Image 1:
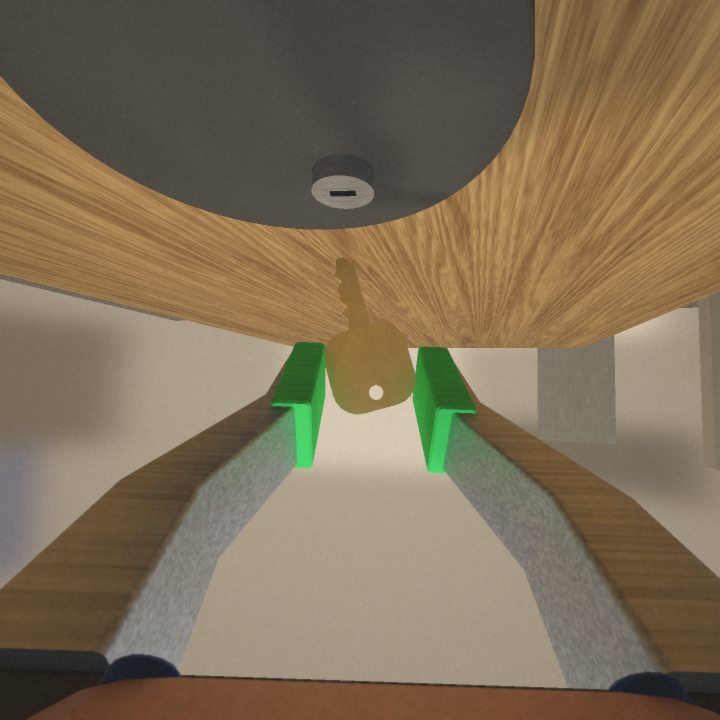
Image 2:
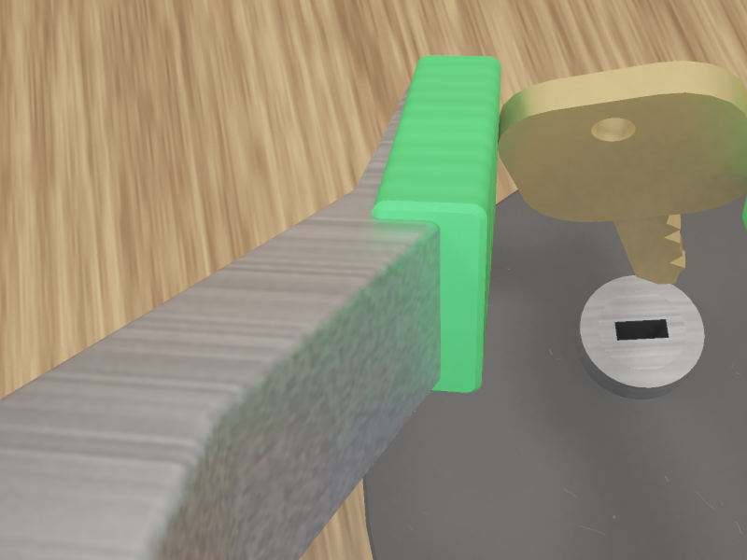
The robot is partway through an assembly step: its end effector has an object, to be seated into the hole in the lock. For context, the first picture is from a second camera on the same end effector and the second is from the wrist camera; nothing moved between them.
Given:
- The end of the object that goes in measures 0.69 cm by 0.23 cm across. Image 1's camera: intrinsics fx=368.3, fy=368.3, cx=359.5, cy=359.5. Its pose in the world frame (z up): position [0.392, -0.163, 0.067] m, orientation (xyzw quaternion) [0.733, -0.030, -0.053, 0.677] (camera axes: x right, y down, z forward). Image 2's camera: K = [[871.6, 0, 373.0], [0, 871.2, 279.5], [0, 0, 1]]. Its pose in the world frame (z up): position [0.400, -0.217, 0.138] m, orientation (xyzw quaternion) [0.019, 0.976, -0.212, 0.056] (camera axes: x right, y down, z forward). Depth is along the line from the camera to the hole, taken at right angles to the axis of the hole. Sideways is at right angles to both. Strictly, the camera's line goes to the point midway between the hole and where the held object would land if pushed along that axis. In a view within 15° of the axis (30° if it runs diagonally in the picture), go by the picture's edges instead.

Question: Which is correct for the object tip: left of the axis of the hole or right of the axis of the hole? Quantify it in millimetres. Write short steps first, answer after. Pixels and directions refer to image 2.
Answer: Leading end at [666, 275], hole at [641, 329]
Gap along the axis ≈ 19.7 mm
Pushed straight in, it lands at [642, 329]
Its miss has a component of 0.8 px right
Scale that way ≈ 6.9 px/mm
Offset = 0.8 / 6.9 = 0.1 mm
So: Right, 0.1 mm

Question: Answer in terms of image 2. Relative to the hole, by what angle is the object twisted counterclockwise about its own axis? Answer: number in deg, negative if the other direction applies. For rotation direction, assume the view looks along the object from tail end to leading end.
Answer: -7

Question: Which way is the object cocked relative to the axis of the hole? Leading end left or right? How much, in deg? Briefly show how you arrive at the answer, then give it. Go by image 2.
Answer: Leading end at [666, 275]
30 mm back along its center line: [629, 163]
If it were straight, that would be at [723, 151]
The difference has a component of 80.8 px left
At about 10.23 px/mm, that's 80.8 / 10.23 = 7.9 mm
Its tail end leans asin(7.9 / 30) = 15° that way, so its leading end points right
So: Right, 15°

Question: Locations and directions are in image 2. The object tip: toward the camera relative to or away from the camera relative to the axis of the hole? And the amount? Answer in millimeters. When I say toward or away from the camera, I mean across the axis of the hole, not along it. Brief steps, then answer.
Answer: Image 2: leading end at [666, 275], hole at [641, 329]
Image 1: leading end at [339, 259], hole at [342, 193]
Let g be the gap along the axis, d the offset away from image 2's camera, and s the offset to the right in image 2
s ≈ 0.1 mm
In image 2 it looks 7.8 mm out along the axis: 0.39 g + 0.92 d = 7.8
In image 1 it looks 17.3 mm out along the axis: 0.88 g + 0.45 d - 0.15 s = 17.3
Solving: g = 19.6 mm, d = 0.2 mm
So: Away, 0.2 mm
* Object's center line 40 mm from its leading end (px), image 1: [376, 395]
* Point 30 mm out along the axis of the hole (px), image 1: [338, 295]
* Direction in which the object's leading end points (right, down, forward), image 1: [-0.26, -0.96, 0.10]
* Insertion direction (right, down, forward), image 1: [0.04, -1.00, 0.08]
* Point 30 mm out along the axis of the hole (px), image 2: [681, 240]
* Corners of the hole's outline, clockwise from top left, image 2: [614, 322], [665, 319], [669, 337], [617, 340]
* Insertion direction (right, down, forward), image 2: [0.12, 0.41, 0.90]
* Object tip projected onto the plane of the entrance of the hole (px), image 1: [342, 193]

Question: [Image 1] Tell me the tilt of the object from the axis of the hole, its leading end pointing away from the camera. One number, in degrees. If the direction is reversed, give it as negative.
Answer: 3

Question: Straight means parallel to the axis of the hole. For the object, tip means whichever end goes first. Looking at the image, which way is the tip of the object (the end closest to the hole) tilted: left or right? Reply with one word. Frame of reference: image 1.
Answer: left

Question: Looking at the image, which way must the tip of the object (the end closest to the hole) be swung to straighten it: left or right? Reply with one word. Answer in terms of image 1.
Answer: right
